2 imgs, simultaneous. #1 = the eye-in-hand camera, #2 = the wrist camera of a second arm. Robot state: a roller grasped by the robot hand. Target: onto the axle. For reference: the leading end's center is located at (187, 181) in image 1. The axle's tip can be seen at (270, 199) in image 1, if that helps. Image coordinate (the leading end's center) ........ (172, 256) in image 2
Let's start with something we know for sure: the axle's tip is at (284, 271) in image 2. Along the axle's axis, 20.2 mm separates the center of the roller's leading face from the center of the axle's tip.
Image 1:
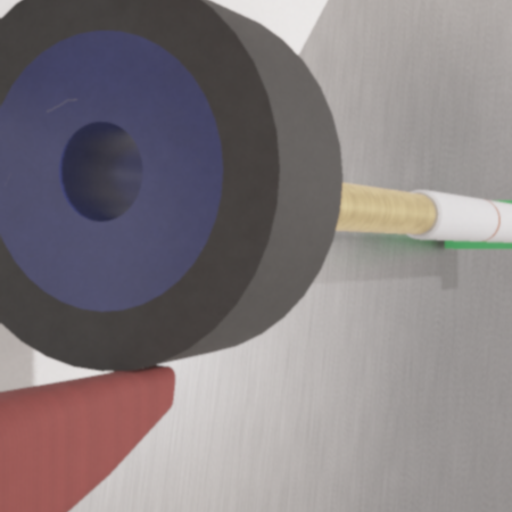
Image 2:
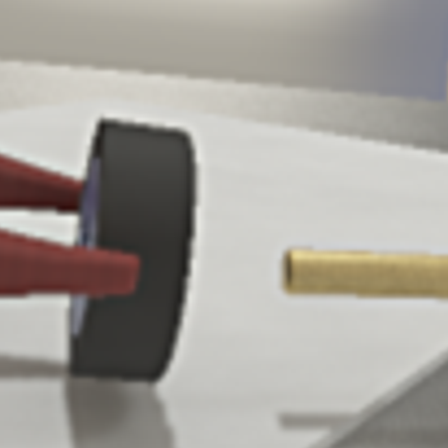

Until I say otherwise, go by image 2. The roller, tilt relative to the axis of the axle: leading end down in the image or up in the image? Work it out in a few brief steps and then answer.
Leading end at (172, 256)
10 mm back along its center line: (116, 250)
If it were straight, that would be at (116, 254)
The difference has a component of 4.6 px up in the image
At about 5.69 px/mm, that's 4.6 / 5.69 = 0.8 mm
Its back end leans asin(0.8 / 10) = 5° that way, so its leading end points down in the image
So: down
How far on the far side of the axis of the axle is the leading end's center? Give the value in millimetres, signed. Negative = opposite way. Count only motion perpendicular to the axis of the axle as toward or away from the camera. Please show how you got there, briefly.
Image 2: leading end at (172, 256), axle at (284, 271)
Image 1: leading end at (187, 181), axle at (270, 199)
Let g be the gap along the axis, d the offset away from image 2's camera, and s the offset downward in image 2
s ≈ -2.1 mm
In image 2 it looks 20.0 mm out along the axis: 0.98 g + 0.19 d = 20.0
In image 1 it looks -1.4 mm across the axis (down is positive): -0.94 d + 0.34 s = -1.4
Solving: g = 20.3 mm, d = 0.7 mm
So: 0.7
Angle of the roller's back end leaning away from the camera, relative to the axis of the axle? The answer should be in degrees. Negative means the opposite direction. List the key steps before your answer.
If it were straight, the roller would be seen about 84° from end-on
It's seen about 82° from end-on
Its back end leans 84 - 82 = 2° toward the camera, so its leading end points away from the camera
So: -2
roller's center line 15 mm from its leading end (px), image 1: (103, 172)
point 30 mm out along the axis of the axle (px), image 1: (118, 184)
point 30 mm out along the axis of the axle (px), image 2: (117, 266)
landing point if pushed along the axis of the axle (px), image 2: (283, 260)
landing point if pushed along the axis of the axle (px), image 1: (280, 191)
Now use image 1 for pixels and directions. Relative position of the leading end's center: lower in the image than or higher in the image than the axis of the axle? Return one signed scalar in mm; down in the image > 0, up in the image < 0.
-1.4
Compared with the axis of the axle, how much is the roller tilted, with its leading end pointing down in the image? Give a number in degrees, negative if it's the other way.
0
